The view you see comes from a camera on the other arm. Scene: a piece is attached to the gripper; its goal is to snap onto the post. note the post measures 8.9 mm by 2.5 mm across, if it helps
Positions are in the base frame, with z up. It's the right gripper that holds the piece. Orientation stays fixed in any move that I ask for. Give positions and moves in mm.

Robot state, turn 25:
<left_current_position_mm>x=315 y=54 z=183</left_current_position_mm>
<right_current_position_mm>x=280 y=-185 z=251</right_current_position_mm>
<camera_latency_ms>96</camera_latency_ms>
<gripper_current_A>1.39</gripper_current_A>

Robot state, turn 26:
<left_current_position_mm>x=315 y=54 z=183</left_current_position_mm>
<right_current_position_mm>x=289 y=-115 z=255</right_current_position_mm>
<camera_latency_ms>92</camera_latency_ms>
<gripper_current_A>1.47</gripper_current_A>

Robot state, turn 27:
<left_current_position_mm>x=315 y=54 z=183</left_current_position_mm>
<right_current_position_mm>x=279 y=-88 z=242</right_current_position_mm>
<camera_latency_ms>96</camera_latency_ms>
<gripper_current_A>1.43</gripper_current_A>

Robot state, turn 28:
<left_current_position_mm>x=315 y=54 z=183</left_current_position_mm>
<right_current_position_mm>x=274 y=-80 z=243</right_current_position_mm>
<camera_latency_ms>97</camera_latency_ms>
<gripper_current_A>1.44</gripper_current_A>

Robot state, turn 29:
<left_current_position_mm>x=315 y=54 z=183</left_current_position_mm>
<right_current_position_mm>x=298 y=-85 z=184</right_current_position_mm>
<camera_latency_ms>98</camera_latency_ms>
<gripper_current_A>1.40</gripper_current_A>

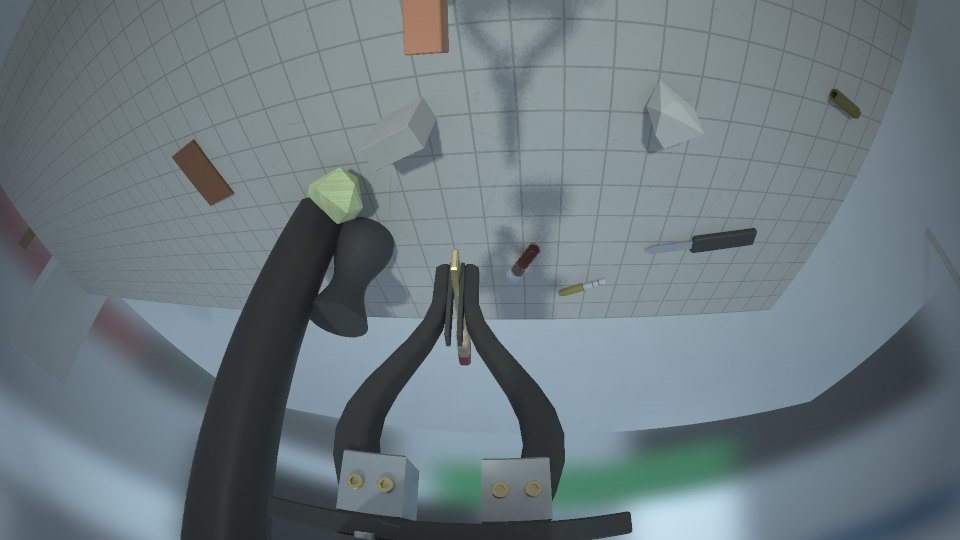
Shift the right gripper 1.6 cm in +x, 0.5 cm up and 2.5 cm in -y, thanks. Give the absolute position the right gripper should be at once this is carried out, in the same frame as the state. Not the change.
x=314 y=-110 z=189

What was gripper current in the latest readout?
1.40 A
